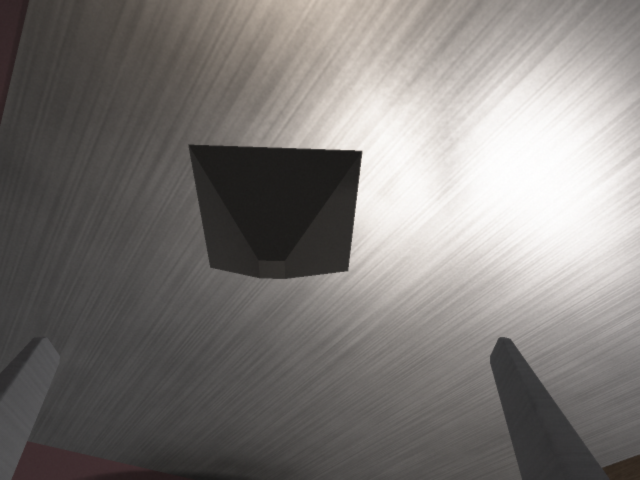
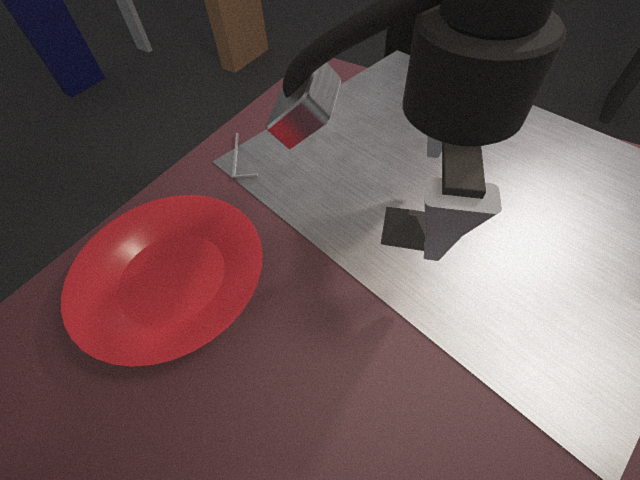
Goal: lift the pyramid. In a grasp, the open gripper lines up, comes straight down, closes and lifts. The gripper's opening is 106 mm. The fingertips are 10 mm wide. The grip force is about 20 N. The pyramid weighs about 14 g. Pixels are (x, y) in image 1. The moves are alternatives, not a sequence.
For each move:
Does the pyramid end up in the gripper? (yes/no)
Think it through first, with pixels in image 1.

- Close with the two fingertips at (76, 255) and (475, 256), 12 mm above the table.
Way in: clear.
The fingers overlap it by 9 mm from their tips.
They meet a corner or a slope.
That's too steep for friction to hold.
Answer: no

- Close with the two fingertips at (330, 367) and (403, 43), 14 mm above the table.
Way in: clear.
Between the pads: nothing. They close 6 mm to the side of it.
Answer: no
